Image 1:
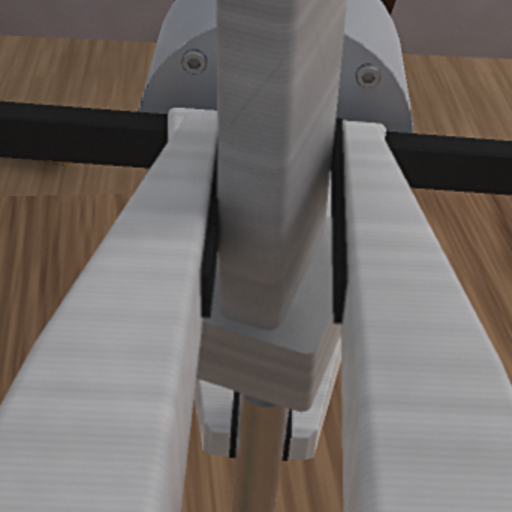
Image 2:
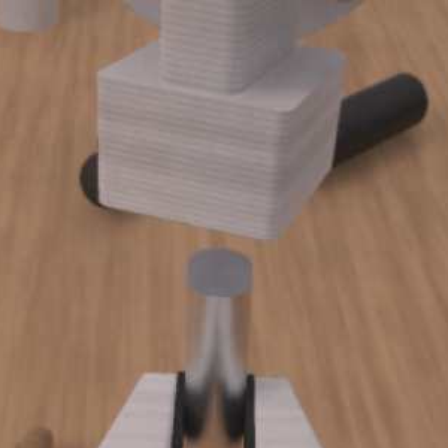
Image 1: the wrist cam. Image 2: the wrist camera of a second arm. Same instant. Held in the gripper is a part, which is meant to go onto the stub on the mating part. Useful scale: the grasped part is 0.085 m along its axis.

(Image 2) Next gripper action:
Turn the part 18° anticlockwise, as seen from its tail end. Then guide it straight on.

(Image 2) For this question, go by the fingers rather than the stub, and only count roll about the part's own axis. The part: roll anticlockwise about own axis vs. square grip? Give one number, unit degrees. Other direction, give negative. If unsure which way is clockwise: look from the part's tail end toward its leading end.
-18

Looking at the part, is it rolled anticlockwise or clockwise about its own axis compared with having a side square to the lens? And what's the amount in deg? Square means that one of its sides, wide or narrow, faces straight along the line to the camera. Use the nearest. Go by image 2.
18° clockwise
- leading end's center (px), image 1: [271, 328]
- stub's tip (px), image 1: [266, 372]
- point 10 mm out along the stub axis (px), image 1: [272, 323]
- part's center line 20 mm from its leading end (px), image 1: [277, 210]
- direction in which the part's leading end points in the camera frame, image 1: [-0.06, 0.74, 0.66]
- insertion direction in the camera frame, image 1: [-0.09, 0.74, 0.66]
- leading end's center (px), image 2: [222, 184]
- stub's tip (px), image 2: [219, 271]
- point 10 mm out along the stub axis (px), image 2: [223, 175]
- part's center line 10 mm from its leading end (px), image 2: [230, 75]
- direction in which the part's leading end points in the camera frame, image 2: [-0.09, 0.79, 0.61]
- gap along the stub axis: 9.0 mm
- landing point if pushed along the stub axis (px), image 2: [219, 271]
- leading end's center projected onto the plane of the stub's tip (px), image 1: [267, 372]

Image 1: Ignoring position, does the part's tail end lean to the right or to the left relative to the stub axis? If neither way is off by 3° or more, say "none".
none

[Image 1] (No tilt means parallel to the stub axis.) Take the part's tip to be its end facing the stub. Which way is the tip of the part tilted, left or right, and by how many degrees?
Right, 2 degrees
